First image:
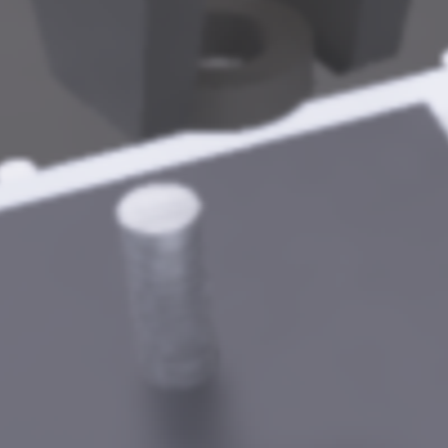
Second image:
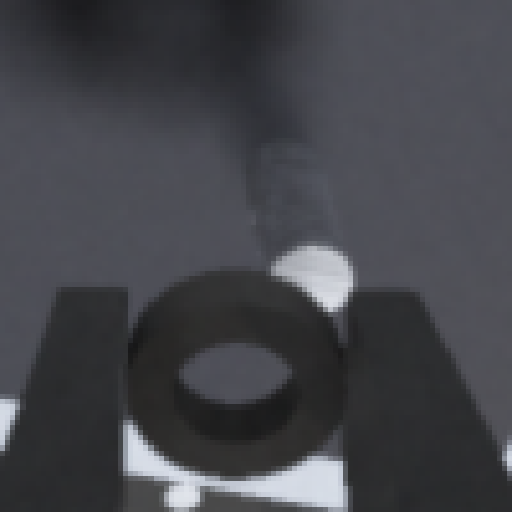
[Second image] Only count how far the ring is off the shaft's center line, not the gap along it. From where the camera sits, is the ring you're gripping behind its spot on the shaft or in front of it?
In front

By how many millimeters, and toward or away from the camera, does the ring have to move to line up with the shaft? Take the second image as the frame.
1.5 mm away from the camera.

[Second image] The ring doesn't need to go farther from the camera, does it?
Yes, it does.

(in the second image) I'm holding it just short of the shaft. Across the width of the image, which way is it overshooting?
To the left.

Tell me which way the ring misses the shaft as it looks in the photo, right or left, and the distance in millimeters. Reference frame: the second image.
Left, 6.2 millimeters

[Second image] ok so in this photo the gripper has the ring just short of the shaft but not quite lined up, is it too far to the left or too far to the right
too far to the left

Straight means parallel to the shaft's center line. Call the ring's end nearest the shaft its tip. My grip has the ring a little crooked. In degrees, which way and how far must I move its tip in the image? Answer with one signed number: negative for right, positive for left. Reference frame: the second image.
5°

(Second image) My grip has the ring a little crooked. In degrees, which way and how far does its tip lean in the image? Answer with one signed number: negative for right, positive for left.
-5°
